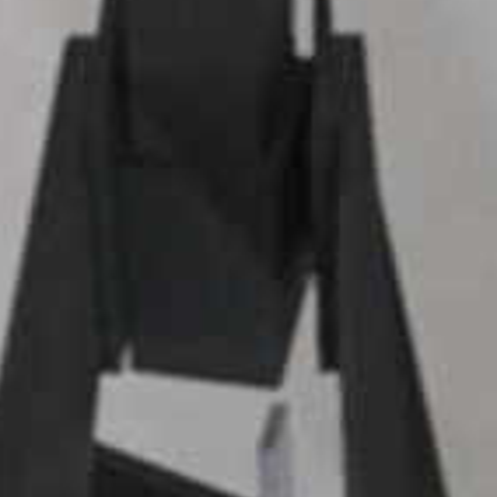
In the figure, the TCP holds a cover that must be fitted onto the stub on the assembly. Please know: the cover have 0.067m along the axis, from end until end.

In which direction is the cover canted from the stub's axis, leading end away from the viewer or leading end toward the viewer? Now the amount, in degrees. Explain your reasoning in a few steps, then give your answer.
If it were straight, the cover would be seen about 53° from end-on
It's seen about 49° from end-on
Its rear end leans 53 - 49 = 4° toward the viewer, so its leading end points away from the viewer
So: 4 degrees away
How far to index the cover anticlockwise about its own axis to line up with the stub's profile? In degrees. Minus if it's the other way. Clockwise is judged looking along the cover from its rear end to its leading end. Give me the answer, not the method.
-1
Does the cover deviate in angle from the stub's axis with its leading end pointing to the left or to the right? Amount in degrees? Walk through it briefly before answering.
Leading end at (225, 313)
20 mm back along its center line: (218, 95)
If it were straight, that would be at (210, 83)
The difference has a component of 7.1 px to the right
At about 14.24 px/mm, that's 7.1 / 14.24 = 0.5 mm
Its rear end leans asin(0.5 / 20) = 1° that way, so its leading end points to the left
So: 1 degree left
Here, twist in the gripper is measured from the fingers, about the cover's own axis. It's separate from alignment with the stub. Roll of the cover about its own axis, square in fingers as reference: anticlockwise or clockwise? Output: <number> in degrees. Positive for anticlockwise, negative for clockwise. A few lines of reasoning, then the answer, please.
Across its leading end, its midline runs from (152, 304) to (300, 323)
Square in the fingers, that would run from (149, 314) to (301, 313)
So it's rolled about 11° clockwise
So: -11
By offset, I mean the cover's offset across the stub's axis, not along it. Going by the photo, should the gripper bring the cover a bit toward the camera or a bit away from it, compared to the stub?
A bit toward the camera, 1.5 mm.
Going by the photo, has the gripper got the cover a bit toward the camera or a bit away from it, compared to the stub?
A bit away from the camera, 1.5 mm.
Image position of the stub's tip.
(273, 426)
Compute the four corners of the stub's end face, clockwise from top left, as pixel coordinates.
(271, 401), (289, 403), (274, 451), (255, 449)
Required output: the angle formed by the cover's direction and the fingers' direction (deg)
90
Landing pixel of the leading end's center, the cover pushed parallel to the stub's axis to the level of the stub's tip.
(232, 416)
